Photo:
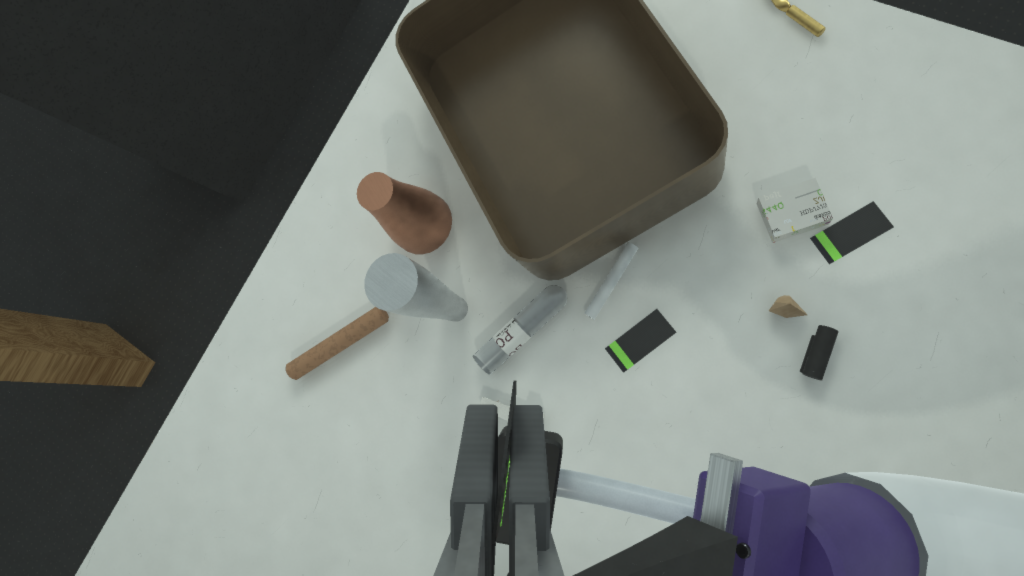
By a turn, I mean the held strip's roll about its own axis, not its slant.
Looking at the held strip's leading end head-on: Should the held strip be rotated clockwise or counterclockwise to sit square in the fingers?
Clockwise
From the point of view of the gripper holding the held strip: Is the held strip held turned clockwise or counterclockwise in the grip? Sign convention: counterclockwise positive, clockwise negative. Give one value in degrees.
-7.4
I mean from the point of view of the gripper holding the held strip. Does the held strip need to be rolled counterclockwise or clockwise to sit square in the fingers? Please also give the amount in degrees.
7.4° counterclockwise
